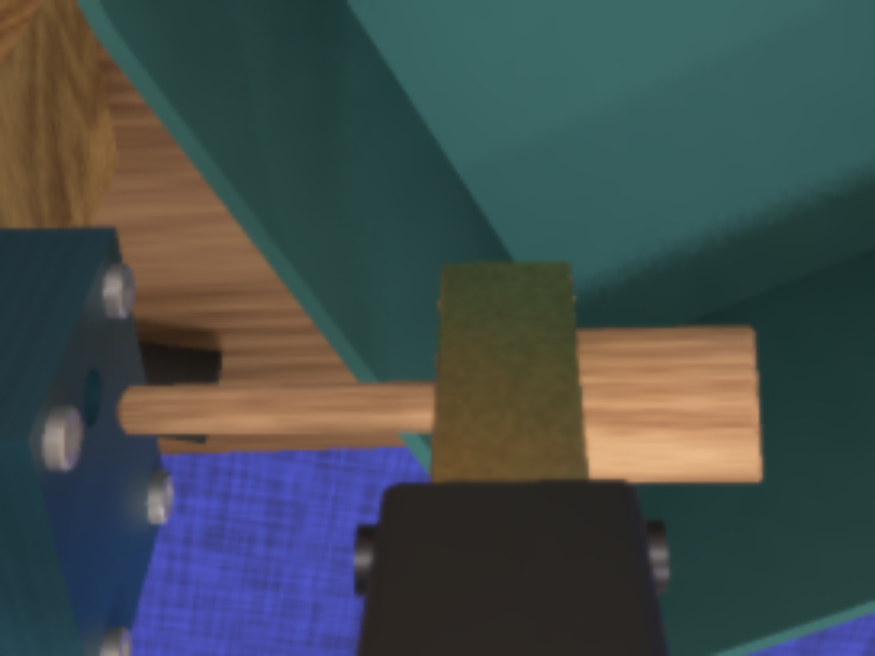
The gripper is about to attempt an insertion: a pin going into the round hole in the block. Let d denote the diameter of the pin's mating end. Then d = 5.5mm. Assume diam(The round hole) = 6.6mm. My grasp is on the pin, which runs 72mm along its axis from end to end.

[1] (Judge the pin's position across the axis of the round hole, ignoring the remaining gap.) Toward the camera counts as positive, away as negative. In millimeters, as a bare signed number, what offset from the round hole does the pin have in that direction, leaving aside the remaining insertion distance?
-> -3

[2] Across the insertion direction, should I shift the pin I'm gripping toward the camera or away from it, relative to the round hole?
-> I should shift it toward the camera.

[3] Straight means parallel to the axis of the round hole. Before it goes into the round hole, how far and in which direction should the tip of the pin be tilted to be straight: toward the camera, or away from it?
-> 11° toward the camera

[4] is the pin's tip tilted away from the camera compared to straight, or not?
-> yes

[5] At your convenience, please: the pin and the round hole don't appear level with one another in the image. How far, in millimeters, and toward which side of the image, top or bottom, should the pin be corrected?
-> Toward the top, 2 mm

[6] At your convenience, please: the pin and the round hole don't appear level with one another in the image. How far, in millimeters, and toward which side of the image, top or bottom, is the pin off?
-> Toward the bottom, 2 mm
